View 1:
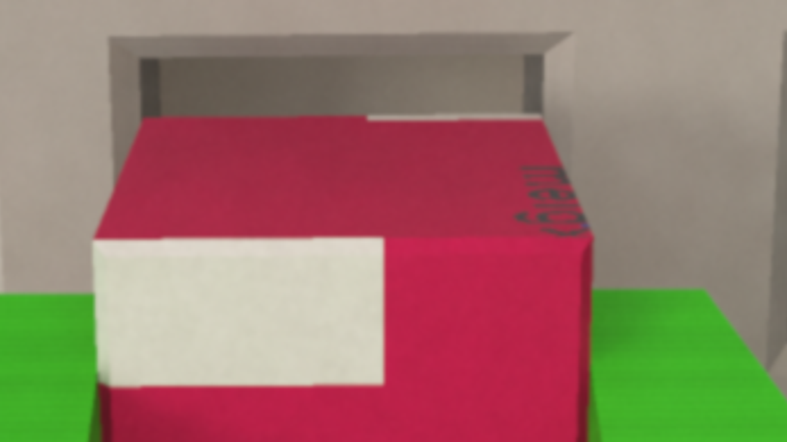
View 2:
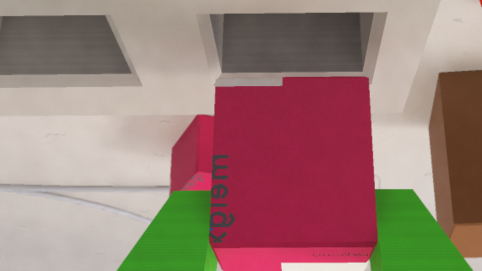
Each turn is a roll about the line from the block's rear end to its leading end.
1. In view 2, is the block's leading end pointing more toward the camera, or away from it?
Away
